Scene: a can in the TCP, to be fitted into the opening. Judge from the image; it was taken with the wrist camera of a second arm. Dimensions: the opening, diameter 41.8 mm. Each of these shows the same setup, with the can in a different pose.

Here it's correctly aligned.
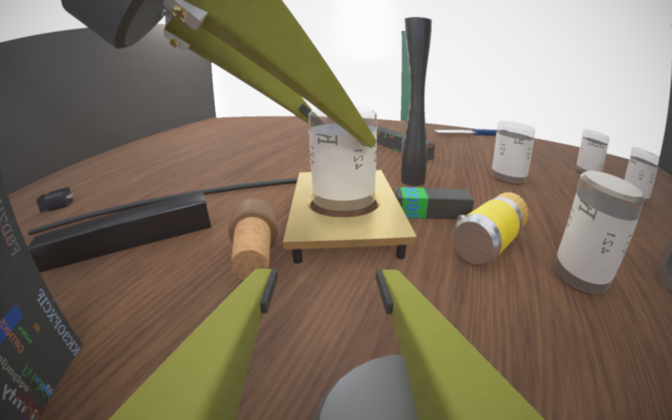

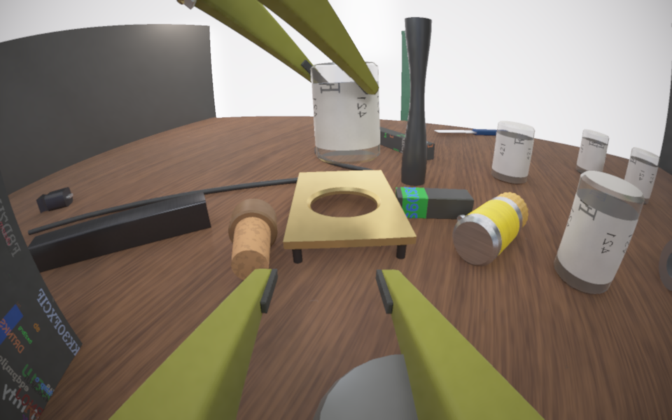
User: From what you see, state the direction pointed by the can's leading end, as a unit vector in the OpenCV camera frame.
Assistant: [0.05, 0.91, 0.42]

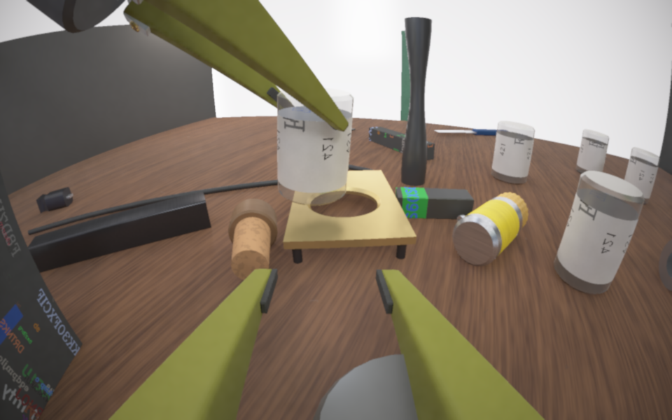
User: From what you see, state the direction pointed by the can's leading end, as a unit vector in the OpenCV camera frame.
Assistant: [-0.06, 0.86, 0.50]

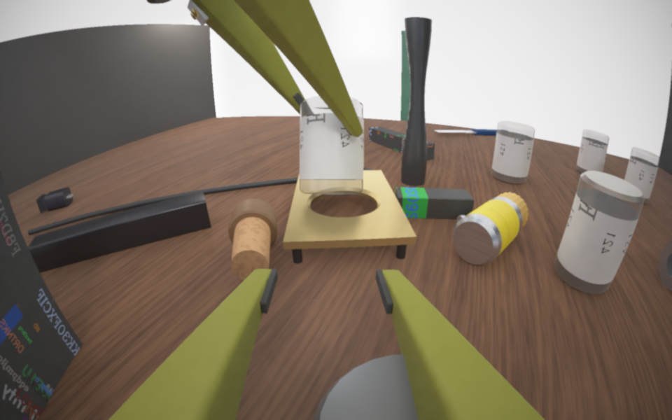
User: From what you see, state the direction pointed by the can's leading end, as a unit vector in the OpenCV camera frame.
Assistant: [-0.01, 1.00, 0.09]

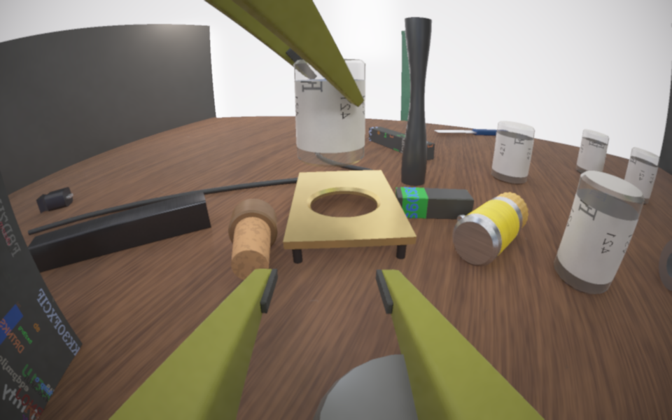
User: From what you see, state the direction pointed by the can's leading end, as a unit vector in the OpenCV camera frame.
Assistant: [0.01, 0.89, 0.45]

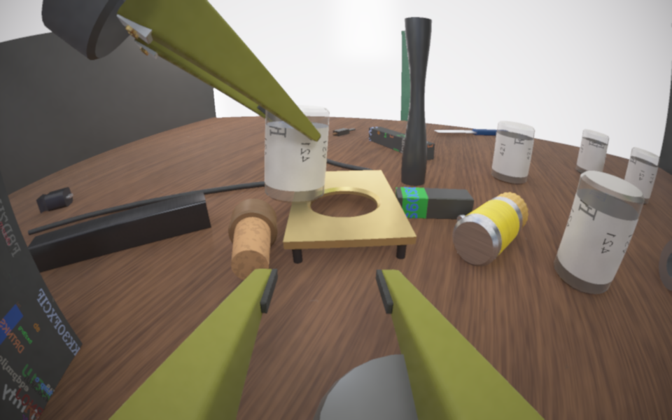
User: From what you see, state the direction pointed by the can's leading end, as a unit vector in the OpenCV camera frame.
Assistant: [-0.07, 0.92, 0.38]

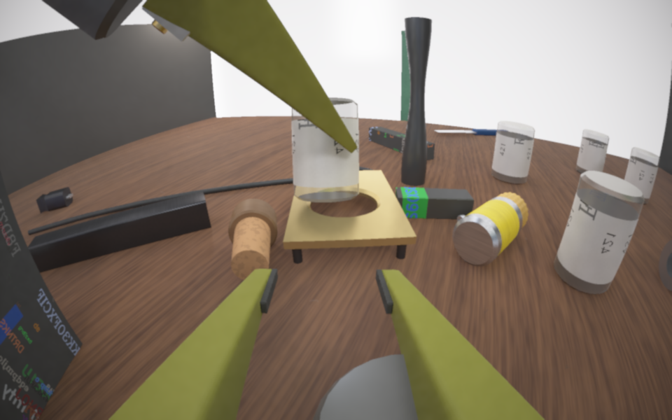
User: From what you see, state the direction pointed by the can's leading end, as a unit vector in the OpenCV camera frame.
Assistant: [0.02, 0.97, 0.22]
